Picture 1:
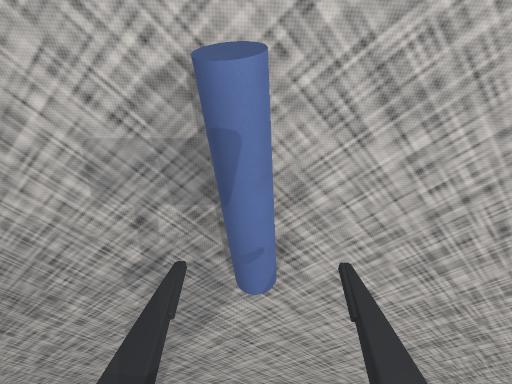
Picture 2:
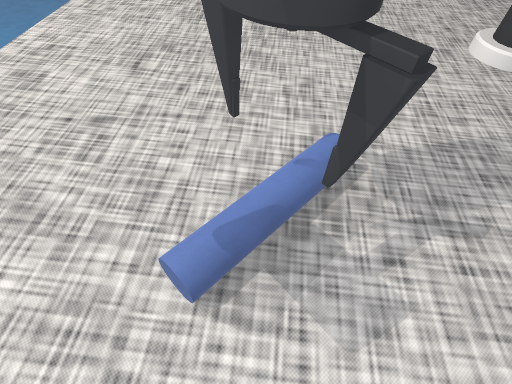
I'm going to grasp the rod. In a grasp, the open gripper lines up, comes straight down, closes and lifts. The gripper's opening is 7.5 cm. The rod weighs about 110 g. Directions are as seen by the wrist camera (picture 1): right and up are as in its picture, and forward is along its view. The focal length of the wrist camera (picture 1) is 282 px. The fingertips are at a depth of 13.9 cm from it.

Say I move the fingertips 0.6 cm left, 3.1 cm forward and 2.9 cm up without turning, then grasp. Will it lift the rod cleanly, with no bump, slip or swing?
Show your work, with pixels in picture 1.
Open fingertips: (189, 202) and (313, 203)
Their height above the table: 1.5 cm
Way in: clear.
The fingers overlap it by 1.7 cm from their tips.
Width at the pads: 3.1 cm
Once gripped, the pads press on it about 5° from head-on.
Weight: about 110 g
Center of mass: (246, 197), 0.5 cm horizontally from the middle of where it's gripped
The pads can hold that.
Answer: Yes
